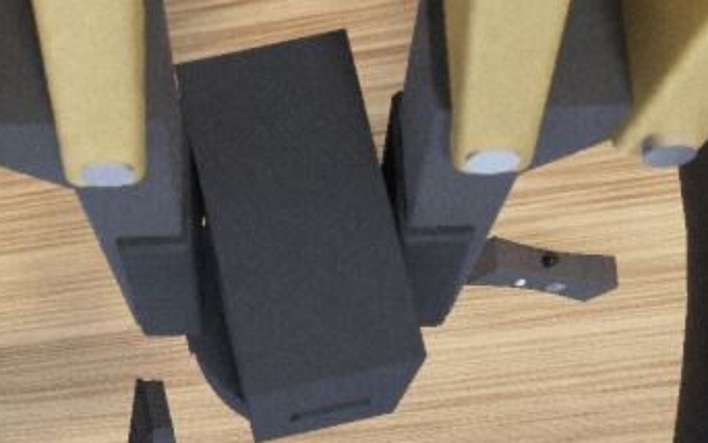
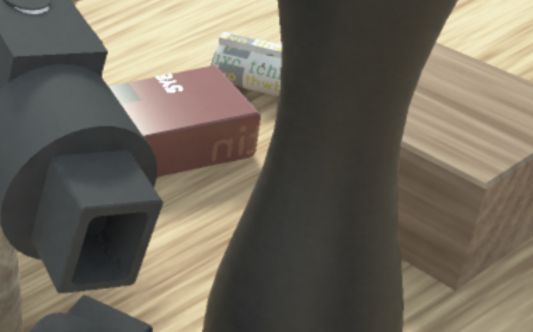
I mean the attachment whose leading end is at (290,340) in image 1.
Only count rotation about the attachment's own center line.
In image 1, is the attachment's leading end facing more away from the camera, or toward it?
away
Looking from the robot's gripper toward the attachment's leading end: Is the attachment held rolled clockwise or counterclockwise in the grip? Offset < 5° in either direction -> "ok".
counterclockwise
